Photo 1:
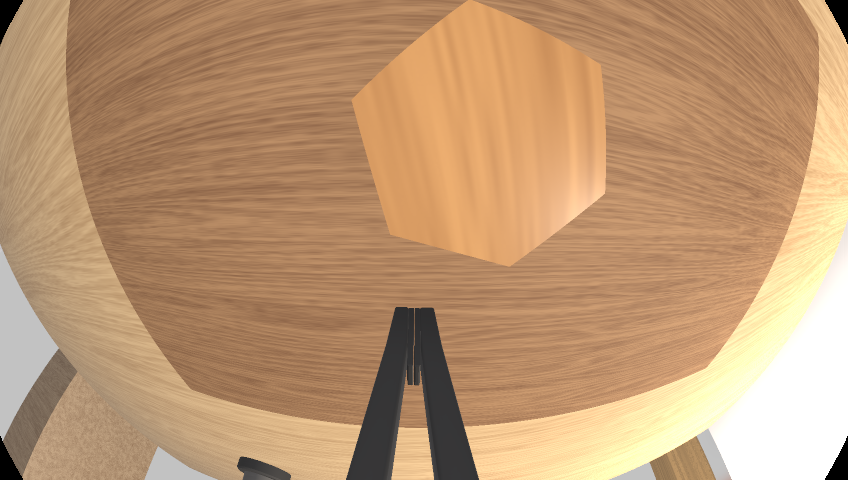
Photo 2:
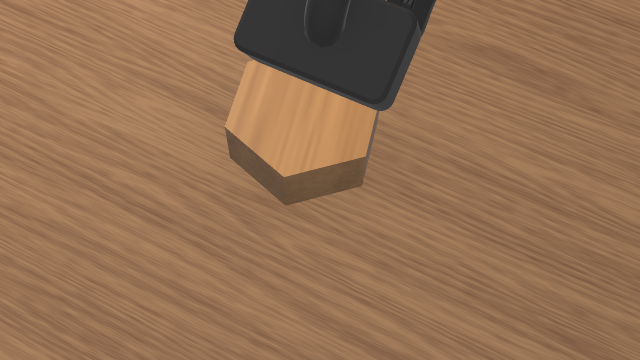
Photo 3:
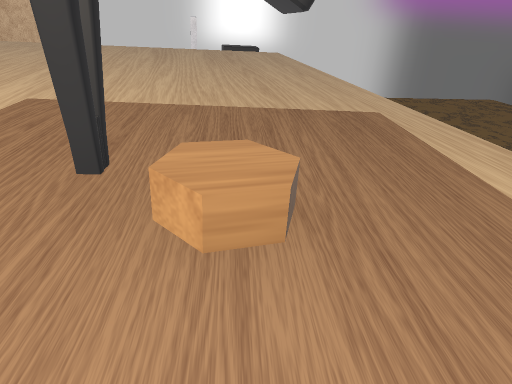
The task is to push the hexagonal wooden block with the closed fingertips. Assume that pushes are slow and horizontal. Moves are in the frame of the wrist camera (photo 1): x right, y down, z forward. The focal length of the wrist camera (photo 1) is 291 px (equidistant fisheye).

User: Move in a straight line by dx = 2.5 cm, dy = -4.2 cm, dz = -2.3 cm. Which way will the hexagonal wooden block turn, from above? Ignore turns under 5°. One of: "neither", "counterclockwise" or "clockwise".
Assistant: counterclockwise

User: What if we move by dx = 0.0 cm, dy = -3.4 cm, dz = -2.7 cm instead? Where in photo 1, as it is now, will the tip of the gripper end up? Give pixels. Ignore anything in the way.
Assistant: [411, 233]

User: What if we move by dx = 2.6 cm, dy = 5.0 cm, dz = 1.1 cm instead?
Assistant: [468, 405]
